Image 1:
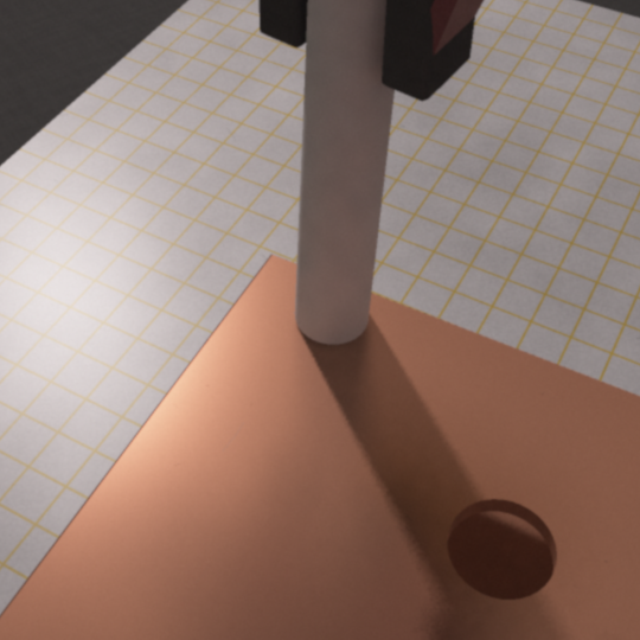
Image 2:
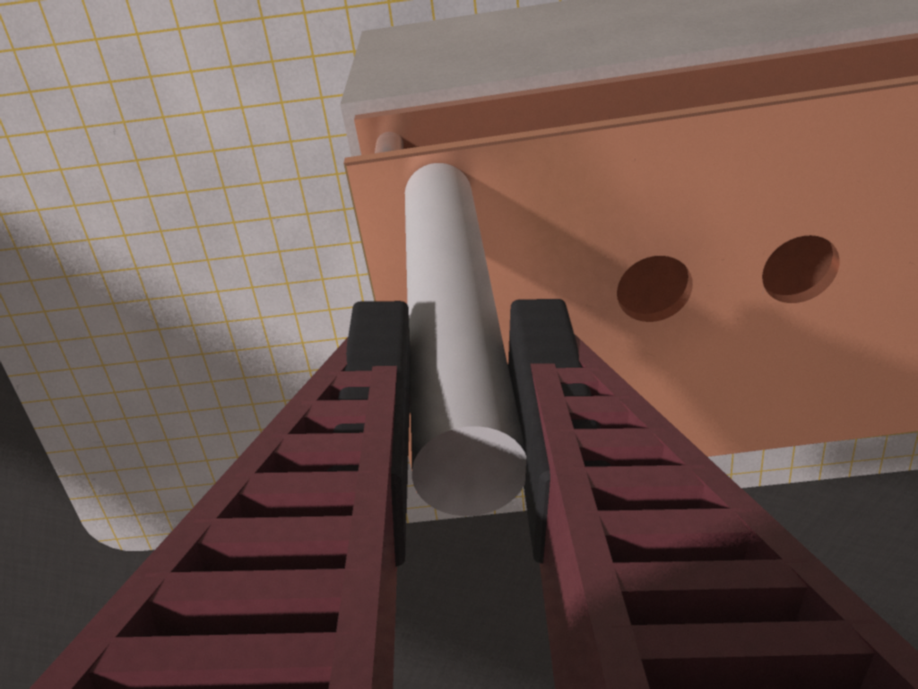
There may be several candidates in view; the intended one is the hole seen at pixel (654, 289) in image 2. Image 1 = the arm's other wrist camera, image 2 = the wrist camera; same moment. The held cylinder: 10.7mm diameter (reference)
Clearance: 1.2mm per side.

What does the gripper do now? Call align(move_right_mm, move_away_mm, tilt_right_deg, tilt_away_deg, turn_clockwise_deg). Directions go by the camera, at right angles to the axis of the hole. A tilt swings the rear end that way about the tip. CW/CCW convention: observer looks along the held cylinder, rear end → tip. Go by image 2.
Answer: align(30.0, 28.4, -2, 0, 0)
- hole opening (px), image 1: (501, 547)
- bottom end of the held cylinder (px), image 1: (331, 315)
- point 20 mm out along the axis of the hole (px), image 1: (524, 453)
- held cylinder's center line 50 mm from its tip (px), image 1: (354, 30)
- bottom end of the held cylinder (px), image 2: (438, 195)
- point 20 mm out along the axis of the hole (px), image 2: (684, 353)
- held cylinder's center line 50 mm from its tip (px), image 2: (458, 369)
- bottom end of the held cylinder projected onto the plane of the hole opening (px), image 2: (438, 194)
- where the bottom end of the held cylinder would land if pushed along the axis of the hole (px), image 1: (331, 316)
